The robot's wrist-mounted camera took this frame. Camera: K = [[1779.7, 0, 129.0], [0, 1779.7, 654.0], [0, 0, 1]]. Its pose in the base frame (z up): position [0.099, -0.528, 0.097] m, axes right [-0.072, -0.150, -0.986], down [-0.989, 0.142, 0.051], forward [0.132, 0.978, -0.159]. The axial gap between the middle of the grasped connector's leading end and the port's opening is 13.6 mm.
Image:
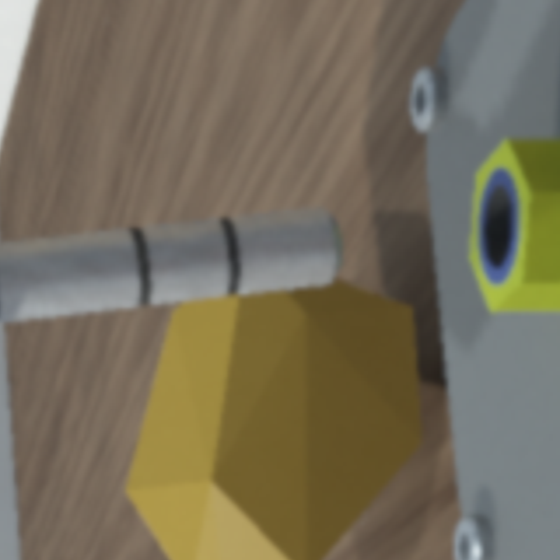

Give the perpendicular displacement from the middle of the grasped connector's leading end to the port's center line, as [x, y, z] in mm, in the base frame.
[0.4, -2.4, 0.0]
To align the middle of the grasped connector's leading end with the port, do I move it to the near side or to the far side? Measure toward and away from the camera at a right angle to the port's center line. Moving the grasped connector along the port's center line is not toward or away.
near side
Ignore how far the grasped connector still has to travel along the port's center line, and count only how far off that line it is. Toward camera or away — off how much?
2 mm away from the camera.
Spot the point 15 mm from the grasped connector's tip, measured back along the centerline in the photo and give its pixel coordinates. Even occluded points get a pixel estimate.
(161,264)
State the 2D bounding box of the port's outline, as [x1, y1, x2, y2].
[483, 184, 513, 268]
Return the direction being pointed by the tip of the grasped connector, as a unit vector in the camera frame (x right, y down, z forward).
[0.98, -0.14, 0.13]
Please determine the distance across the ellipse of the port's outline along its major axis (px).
85
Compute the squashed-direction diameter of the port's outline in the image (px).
30
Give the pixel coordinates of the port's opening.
(498,226)
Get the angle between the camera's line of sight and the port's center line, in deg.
69
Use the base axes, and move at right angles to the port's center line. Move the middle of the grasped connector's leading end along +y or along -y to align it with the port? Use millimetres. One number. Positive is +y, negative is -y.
-2
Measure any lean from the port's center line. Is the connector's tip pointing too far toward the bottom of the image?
No
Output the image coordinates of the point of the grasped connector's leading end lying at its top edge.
(333,217)
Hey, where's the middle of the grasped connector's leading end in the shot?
(335,244)
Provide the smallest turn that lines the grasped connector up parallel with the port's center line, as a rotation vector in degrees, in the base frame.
[2, 5, 0]
